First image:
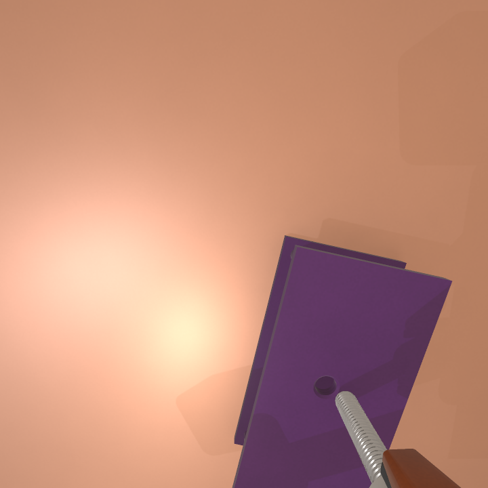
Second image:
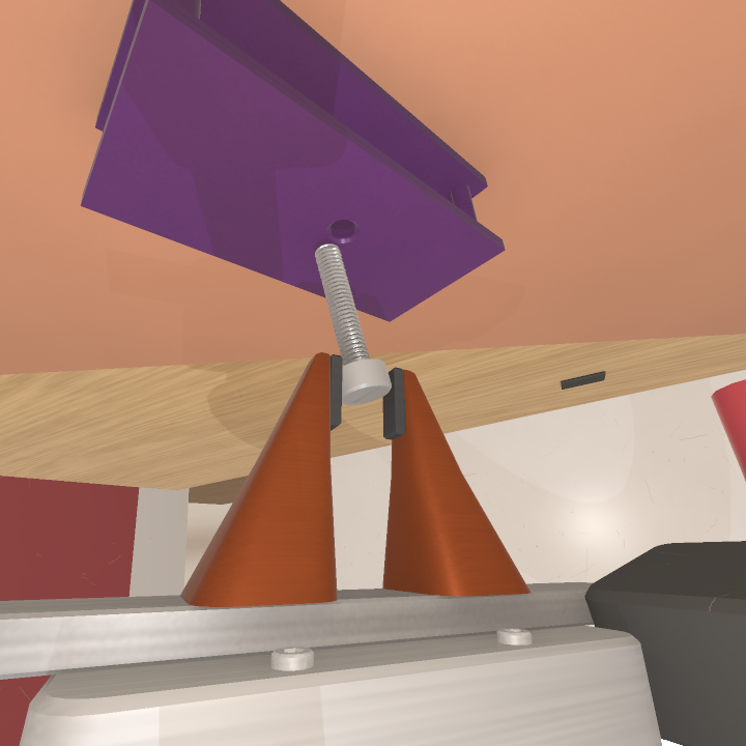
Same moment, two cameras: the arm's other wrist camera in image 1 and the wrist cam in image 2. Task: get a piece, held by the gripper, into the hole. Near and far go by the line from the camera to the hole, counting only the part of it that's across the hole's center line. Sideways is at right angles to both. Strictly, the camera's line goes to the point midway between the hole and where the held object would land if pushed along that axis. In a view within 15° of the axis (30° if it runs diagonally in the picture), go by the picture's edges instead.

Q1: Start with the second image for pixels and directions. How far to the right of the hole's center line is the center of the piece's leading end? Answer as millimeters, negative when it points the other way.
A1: -4

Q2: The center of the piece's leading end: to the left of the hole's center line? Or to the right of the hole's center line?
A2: left

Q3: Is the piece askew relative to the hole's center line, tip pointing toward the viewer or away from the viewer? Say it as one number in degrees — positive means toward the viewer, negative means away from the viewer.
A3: 1

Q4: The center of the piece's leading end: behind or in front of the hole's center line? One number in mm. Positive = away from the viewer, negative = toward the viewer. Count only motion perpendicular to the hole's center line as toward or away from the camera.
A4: 3

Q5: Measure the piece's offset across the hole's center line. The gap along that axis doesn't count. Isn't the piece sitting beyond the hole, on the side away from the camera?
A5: Yes

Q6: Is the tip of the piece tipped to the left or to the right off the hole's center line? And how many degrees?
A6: left, 8 deg

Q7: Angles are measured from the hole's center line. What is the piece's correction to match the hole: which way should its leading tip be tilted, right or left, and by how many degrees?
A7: Right, 8 degrees
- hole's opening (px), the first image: (326, 387)
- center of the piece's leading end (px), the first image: (345, 400)
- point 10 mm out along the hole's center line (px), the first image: (337, 413)
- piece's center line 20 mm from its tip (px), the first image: (374, 455)
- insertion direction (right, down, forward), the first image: [0.03, -0.18, 0.98]
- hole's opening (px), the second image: (343, 231)
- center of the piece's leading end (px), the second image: (327, 251)
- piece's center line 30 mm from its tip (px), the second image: (358, 368)
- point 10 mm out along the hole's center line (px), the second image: (346, 268)
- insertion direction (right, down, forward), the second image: [-0.10, -0.93, 0.36]
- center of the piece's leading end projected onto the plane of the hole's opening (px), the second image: (326, 242)
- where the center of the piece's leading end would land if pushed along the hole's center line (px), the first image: (342, 394)
